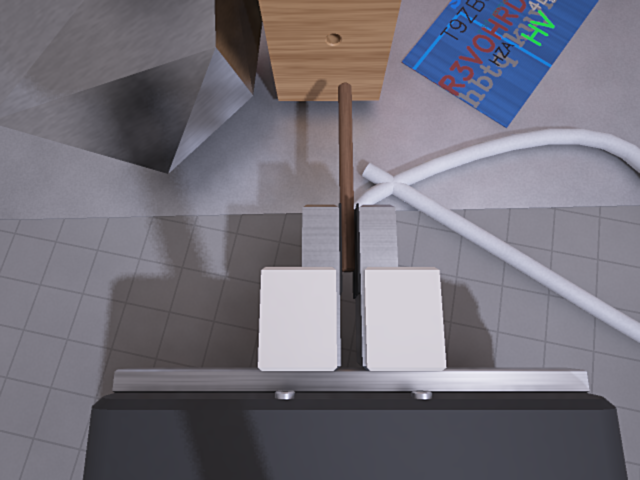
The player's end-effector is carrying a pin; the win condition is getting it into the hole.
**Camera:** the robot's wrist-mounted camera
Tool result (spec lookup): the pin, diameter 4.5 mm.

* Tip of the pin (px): (344, 85)
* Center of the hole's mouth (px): (333, 39)
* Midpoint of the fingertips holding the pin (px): (346, 213)
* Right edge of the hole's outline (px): (340, 39)
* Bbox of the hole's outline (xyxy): [326, 34, 340, 44]
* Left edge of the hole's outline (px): (326, 40)
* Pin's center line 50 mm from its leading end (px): (347, 228)
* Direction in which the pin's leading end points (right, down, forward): [0.00, -0.97, 0.24]
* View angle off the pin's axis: 55.5°
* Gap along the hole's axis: 13.4 mm
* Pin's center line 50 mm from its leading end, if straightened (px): (347, 228)
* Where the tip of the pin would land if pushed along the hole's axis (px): (344, 51)

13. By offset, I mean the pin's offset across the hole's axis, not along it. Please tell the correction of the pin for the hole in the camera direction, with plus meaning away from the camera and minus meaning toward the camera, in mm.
-5.6 mm

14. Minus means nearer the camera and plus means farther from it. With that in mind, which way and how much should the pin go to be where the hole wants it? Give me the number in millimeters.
-5.6 mm

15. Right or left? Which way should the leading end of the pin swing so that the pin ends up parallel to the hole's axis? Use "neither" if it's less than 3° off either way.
neither
